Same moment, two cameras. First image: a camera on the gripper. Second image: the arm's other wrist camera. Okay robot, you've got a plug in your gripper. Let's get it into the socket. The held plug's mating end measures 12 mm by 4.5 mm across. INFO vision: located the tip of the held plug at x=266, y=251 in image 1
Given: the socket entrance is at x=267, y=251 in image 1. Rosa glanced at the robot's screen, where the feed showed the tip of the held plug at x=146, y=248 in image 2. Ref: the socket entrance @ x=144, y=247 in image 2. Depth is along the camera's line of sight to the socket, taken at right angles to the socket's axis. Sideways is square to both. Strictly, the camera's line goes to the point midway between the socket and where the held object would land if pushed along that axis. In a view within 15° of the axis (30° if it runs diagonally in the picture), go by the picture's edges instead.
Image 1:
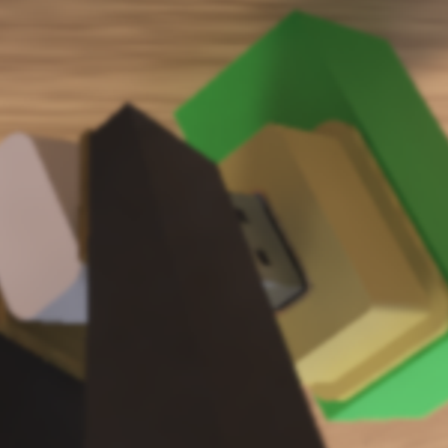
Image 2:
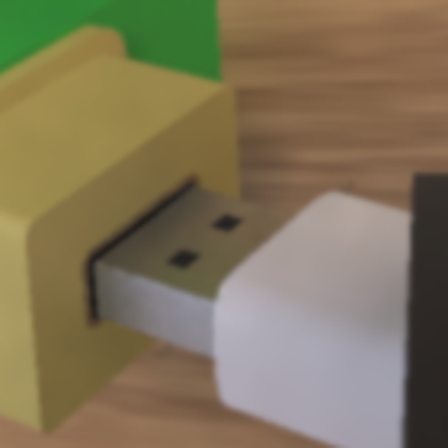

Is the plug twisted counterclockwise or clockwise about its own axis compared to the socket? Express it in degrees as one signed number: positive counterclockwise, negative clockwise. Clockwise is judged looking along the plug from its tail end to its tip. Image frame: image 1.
0
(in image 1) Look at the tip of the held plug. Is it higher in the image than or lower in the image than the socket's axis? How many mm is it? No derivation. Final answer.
0 mm
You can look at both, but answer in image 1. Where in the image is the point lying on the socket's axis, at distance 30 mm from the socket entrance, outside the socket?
x=91, y=232
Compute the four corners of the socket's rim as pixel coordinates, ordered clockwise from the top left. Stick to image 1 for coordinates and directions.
x=227, y=215, x=259, y=190, x=310, y=288, x=276, y=313
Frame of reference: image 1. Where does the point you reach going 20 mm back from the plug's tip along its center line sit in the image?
x=155, y=238
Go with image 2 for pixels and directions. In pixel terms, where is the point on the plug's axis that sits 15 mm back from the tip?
x=313, y=303
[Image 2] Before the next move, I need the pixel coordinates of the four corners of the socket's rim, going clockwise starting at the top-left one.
x=86, y=259, x=194, y=177, x=198, y=237, x=91, y=324
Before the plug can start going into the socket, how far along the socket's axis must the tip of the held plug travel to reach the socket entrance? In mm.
0 mm
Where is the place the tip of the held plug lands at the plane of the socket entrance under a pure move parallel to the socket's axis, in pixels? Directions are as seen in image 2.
x=145, y=247
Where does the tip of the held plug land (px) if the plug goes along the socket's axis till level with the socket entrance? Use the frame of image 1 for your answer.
x=267, y=251
